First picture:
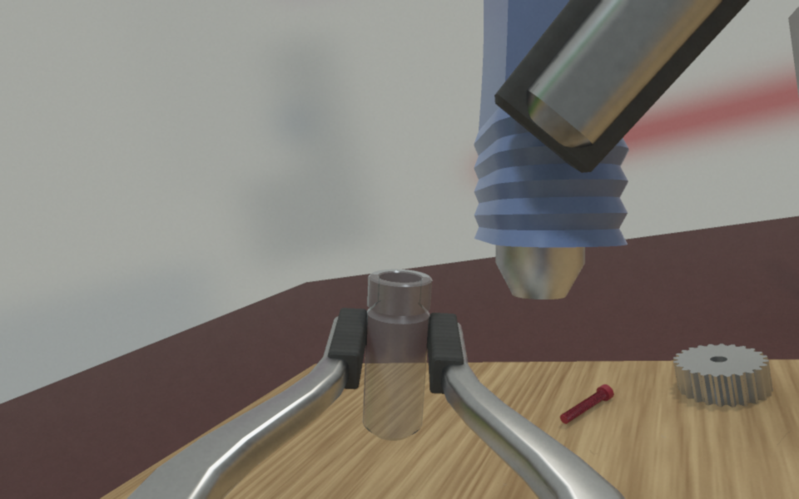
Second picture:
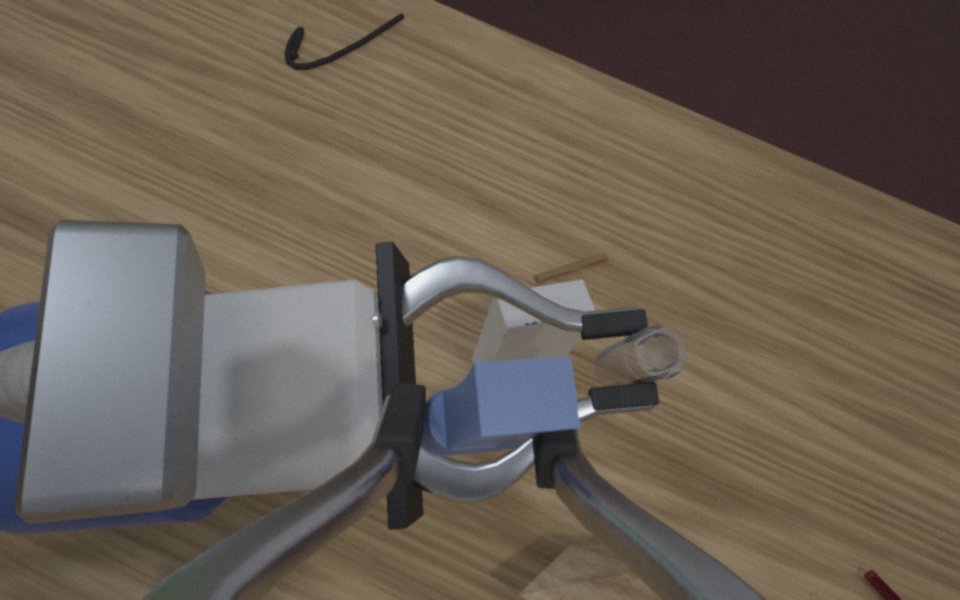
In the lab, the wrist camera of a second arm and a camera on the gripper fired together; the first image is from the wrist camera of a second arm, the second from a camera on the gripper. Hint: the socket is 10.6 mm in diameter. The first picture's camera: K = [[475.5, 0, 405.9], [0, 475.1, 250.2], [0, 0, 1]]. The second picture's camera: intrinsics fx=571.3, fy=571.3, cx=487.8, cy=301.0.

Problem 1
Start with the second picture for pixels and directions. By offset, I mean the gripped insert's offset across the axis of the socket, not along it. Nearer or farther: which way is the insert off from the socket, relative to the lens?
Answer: Nearer
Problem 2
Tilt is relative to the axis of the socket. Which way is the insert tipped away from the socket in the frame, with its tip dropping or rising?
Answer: dropping
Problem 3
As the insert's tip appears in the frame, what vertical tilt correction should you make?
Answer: Tip tilted up
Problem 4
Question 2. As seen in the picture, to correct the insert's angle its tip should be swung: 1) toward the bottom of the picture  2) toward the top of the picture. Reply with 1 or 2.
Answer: 2
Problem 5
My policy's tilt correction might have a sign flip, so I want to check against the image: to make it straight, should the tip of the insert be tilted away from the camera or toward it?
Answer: The tip should be tilted away from the camera.
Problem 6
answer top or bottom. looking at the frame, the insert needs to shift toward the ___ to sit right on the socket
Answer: top
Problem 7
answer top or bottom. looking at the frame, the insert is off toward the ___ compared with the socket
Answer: bottom
